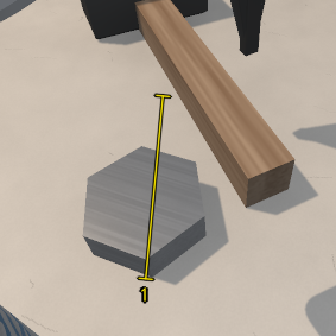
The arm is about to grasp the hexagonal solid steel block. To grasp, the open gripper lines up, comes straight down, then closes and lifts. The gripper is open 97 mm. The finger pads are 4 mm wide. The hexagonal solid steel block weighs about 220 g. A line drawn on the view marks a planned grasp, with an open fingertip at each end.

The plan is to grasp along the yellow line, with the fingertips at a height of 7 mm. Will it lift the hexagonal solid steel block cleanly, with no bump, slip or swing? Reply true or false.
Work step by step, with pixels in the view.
Open fingertips: (162, 96) and (145, 278)
Way in: clear.
The fingers overlap it by 9 mm from their tips.
Width at the pads: 48 mm
Once gripped, the pads press on it about 10° from head-on.
Weight: about 220 g
Center of mass: (146, 206), 3 mm horizontally from the middle of where it's gripped
The pads can hold that.
Answer: true
